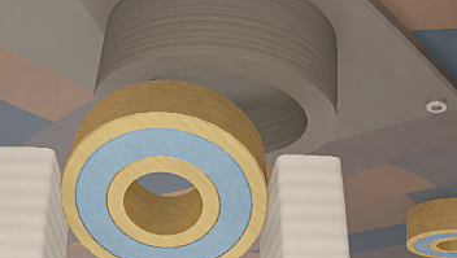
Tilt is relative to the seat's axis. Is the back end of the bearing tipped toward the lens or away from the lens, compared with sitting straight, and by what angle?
Toward the lens, 33°
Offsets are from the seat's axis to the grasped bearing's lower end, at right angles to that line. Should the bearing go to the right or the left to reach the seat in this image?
The right
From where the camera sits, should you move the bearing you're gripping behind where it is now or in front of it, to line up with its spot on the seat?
Behind
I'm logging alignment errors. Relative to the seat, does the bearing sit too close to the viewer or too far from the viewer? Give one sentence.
It sits too close to the viewer.
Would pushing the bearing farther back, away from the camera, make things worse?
No
